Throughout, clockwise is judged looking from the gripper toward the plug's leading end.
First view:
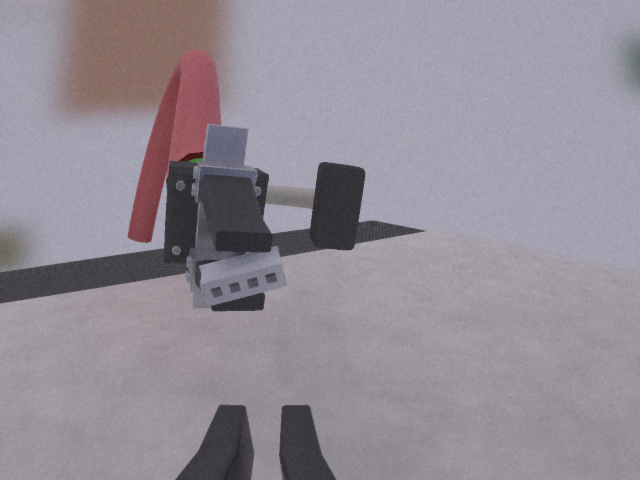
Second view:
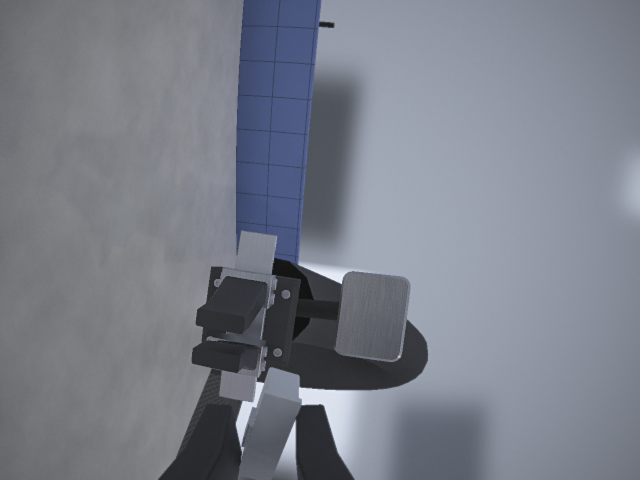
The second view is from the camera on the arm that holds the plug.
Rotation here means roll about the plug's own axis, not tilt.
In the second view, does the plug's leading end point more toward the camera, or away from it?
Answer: away
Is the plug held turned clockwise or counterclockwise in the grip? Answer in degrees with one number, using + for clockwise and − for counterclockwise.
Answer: 20
